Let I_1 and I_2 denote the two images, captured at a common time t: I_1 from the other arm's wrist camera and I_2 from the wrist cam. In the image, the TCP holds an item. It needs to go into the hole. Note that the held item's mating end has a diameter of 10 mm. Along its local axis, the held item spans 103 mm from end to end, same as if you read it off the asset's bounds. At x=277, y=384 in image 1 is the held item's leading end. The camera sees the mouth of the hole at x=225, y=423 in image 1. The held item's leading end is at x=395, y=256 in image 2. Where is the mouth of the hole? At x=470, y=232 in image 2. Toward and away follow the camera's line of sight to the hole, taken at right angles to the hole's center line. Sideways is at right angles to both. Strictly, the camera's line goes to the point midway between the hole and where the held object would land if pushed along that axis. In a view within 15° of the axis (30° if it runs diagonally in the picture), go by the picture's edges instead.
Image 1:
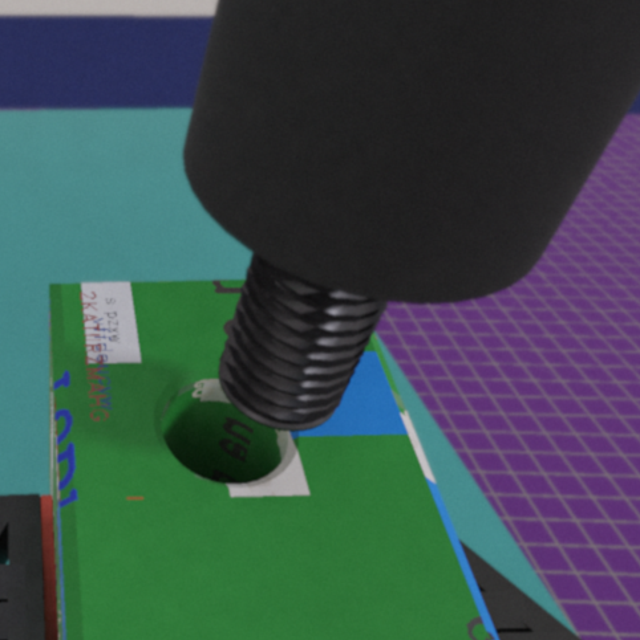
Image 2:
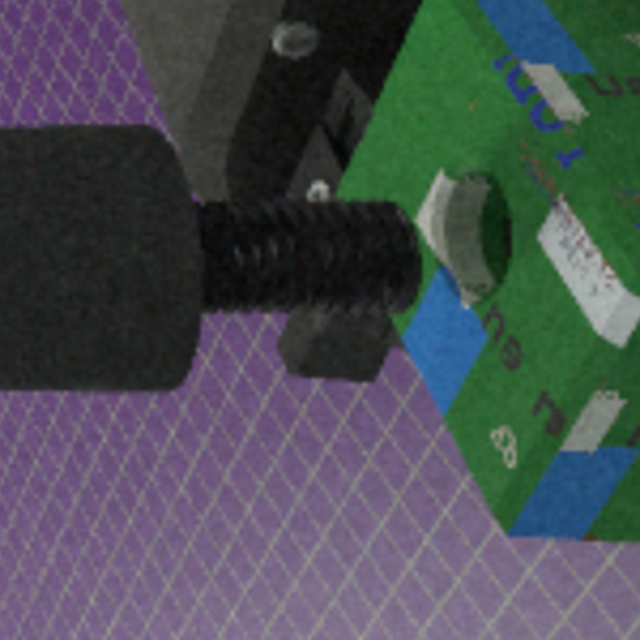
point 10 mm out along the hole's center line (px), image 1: x=243, y=348
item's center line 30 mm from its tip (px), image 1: x=405, y=56
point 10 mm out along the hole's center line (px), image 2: x=355, y=224
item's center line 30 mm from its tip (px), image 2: x=50, y=256
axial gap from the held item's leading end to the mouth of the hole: 5.3 mm
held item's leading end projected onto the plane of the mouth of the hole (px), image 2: x=455, y=260
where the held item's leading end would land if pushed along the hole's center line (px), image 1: x=265, y=422
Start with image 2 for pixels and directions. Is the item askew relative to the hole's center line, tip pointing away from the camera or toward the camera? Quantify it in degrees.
toward, 2°
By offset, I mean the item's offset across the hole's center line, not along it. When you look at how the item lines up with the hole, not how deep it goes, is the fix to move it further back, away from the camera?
No
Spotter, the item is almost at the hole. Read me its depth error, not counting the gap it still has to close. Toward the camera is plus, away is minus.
-2.3 mm
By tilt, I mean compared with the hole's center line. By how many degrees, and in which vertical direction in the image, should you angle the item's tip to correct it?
4° down
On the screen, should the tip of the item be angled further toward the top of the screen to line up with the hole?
No
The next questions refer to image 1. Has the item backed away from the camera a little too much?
Yes
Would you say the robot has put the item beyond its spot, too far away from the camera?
Yes
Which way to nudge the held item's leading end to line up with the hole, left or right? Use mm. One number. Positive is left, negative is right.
+3.1
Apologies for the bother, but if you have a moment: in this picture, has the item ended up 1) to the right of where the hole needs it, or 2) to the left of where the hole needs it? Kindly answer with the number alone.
1
